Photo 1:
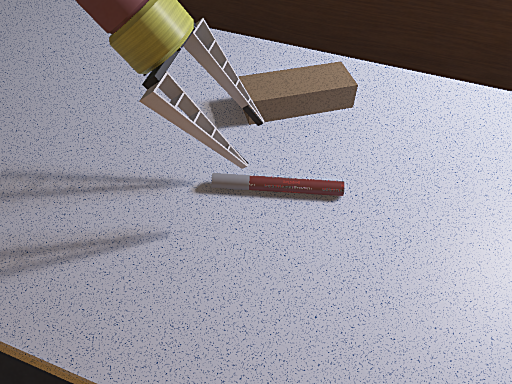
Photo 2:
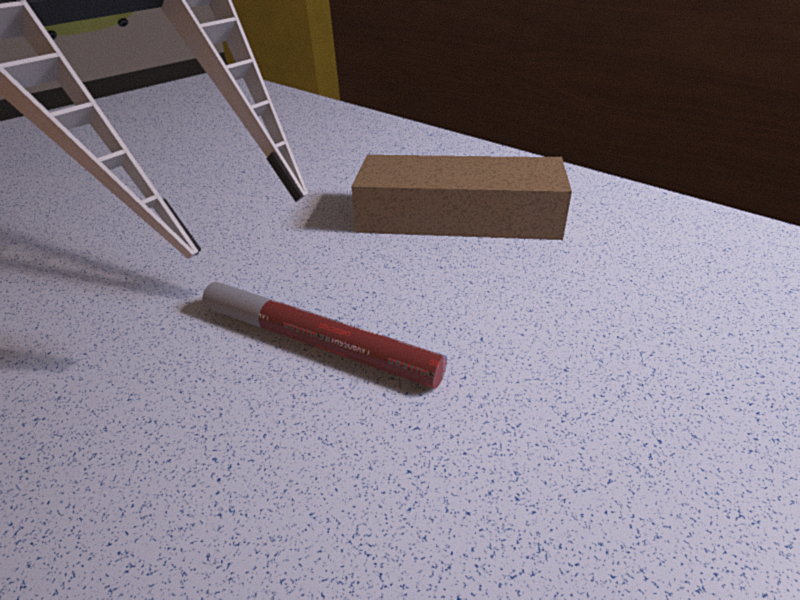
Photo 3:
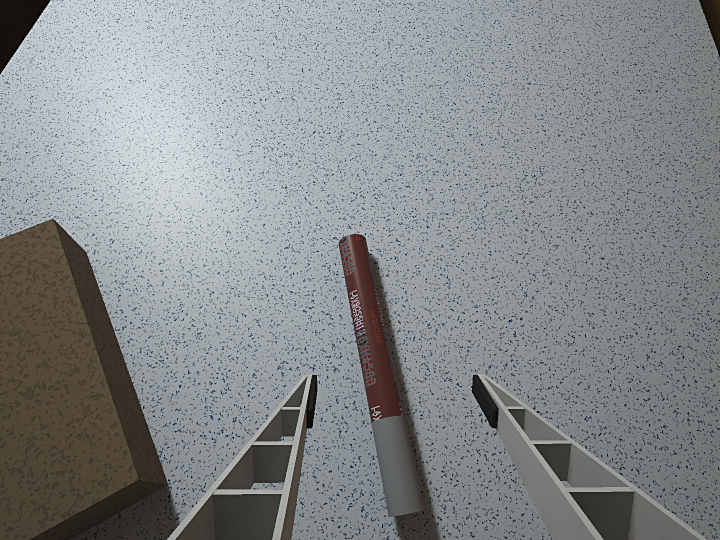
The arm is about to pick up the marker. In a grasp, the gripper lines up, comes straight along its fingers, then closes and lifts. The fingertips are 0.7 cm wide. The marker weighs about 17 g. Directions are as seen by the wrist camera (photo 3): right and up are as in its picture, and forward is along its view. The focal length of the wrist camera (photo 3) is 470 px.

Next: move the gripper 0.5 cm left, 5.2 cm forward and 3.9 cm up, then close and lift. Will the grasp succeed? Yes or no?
No

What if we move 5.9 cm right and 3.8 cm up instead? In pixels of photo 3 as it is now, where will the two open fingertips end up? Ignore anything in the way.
(476, 280) and (629, 281)

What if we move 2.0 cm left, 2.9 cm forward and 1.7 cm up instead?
(277, 326) and (410, 327)

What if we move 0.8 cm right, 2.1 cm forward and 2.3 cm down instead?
(340, 426) and (478, 426)

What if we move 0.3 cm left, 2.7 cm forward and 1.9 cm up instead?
(316, 324) and (450, 325)
